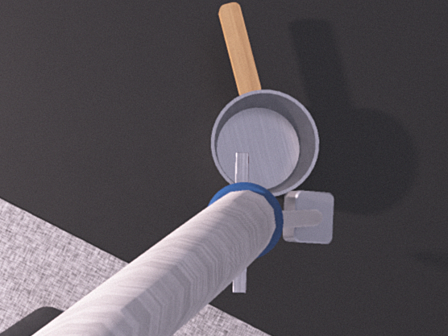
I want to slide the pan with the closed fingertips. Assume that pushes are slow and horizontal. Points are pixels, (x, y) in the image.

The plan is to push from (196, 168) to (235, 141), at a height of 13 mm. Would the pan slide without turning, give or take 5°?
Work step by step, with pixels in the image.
In the image, it goes mostly right.
The center of mass is at (259, 140).
The push's line passes above the center of mass.
Pushing right, above the center of mass, turns it clockwise.
Answer: No.
